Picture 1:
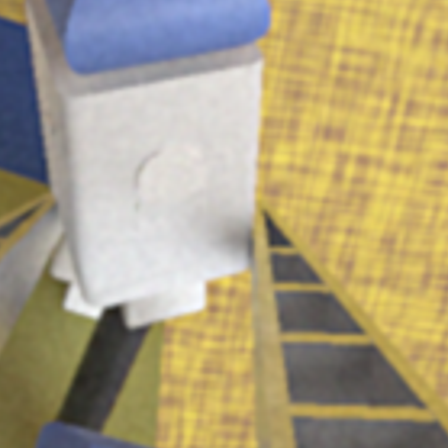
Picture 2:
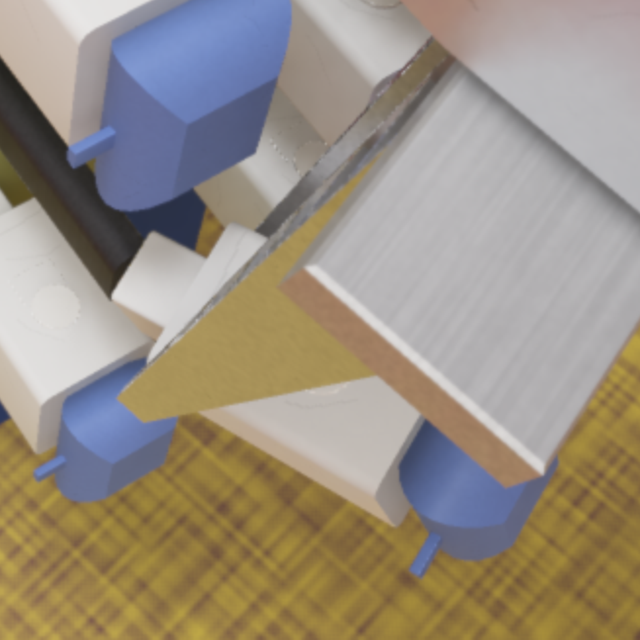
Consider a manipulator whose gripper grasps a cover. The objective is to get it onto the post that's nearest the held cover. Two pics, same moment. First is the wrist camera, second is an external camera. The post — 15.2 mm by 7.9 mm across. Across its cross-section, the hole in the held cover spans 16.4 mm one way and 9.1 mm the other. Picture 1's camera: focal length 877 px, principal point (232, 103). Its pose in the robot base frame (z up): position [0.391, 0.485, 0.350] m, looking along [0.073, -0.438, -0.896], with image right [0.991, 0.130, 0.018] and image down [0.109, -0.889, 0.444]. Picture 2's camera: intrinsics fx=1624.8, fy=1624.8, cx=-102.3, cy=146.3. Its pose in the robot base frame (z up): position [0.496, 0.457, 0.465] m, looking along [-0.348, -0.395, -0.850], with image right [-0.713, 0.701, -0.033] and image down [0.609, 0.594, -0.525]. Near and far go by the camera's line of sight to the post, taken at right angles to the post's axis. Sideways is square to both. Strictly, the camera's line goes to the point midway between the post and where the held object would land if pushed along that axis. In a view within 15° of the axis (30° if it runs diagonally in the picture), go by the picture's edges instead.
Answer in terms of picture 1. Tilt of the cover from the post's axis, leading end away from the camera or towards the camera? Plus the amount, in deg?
away, 16°
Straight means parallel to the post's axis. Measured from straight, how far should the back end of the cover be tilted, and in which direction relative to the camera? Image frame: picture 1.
16°, away from the camera
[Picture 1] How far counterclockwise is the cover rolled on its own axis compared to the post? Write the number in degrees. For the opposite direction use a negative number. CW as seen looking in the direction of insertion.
21
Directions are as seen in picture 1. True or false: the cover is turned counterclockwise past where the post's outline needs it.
True
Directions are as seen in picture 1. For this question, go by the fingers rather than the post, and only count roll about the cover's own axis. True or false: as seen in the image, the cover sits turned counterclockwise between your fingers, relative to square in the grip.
True
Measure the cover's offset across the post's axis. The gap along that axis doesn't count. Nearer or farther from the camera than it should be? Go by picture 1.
nearer
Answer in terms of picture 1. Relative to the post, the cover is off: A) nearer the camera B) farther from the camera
A
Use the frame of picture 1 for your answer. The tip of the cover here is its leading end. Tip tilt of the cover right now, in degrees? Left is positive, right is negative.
-18°
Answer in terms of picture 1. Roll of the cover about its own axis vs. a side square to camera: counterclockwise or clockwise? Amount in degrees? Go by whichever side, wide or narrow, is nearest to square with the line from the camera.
counterclockwise, 13°
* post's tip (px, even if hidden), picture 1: (144, 274)
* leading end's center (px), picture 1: (150, 272)
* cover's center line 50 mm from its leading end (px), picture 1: (137, 14)
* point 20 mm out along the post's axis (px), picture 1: (185, 181)
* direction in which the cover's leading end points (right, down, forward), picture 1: [-0.02, 0.79, 0.61]
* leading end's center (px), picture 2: (146, 282)
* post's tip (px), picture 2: (130, 276)
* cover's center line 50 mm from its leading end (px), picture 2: (436, 440)
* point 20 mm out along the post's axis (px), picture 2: (203, 373)
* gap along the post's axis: 3.7 mm
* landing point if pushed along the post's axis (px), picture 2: (133, 264)
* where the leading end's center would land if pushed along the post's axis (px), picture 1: (142, 289)
